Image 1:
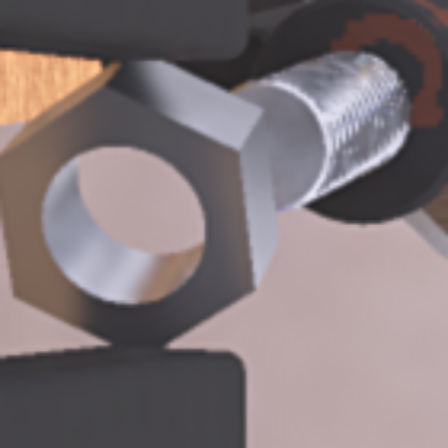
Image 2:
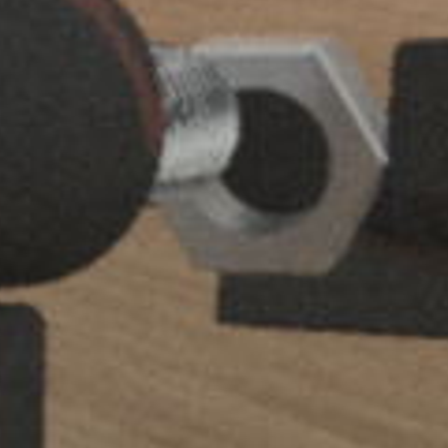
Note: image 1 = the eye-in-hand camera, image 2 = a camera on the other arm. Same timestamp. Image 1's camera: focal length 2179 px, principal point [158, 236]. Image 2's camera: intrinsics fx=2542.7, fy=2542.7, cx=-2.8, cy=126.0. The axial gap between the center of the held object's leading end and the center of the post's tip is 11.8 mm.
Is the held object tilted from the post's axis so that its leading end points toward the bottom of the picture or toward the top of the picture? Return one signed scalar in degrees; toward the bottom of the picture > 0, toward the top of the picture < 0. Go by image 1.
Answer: -13

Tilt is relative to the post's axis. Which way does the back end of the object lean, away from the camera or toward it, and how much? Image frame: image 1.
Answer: Toward the camera, 4 degrees.

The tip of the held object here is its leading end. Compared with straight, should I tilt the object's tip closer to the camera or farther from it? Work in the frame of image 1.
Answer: Closer to the camera.

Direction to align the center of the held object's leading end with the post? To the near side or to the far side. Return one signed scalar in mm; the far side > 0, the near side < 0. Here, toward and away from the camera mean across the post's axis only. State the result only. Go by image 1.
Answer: -2

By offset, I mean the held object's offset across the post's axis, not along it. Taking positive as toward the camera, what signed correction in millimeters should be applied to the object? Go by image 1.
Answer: +2 mm

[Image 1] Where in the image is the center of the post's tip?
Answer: [266, 147]

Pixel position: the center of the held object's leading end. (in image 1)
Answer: [154, 180]

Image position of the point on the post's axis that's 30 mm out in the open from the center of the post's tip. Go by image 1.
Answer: [43, 240]

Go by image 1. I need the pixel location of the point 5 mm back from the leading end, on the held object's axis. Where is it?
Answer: [131, 213]

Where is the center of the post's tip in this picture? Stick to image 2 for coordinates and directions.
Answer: [172, 123]

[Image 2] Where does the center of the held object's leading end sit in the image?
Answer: [256, 161]

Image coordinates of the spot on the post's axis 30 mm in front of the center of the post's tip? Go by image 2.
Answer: [369, 125]

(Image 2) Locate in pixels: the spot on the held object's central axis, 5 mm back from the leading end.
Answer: [272, 148]

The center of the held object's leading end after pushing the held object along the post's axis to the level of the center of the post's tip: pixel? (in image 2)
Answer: [170, 163]

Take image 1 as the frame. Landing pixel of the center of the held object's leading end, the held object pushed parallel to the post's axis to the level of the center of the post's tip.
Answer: [231, 149]

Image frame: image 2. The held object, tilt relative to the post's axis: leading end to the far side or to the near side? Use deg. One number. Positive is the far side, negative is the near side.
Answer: -11

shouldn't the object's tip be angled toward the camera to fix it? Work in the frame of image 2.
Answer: no

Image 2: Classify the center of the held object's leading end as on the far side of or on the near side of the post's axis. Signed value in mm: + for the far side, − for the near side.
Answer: 0
